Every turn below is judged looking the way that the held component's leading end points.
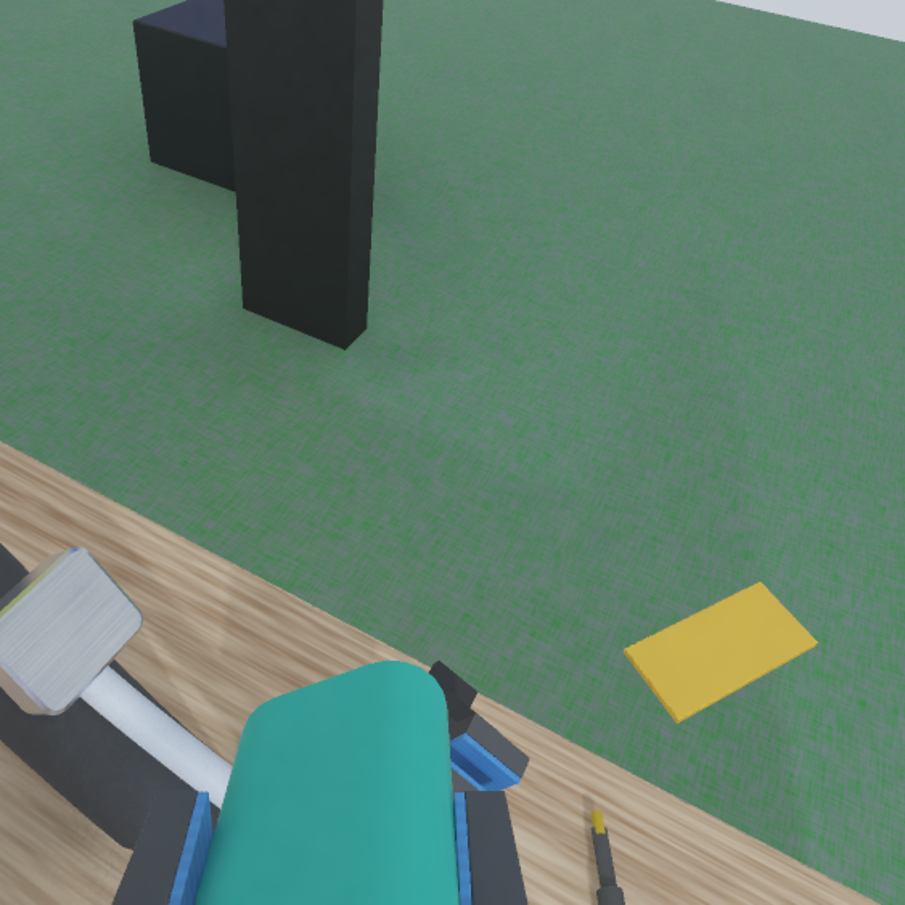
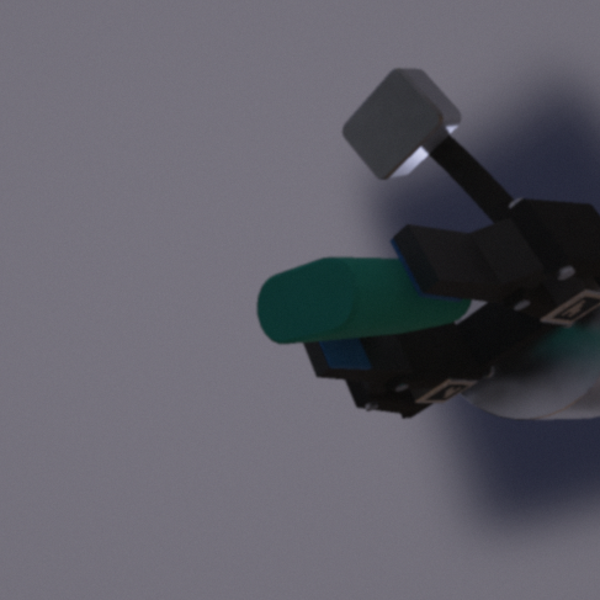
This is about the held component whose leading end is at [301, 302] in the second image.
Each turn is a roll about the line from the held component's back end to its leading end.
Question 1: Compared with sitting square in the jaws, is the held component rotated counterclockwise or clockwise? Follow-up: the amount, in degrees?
counterclockwise, 22°
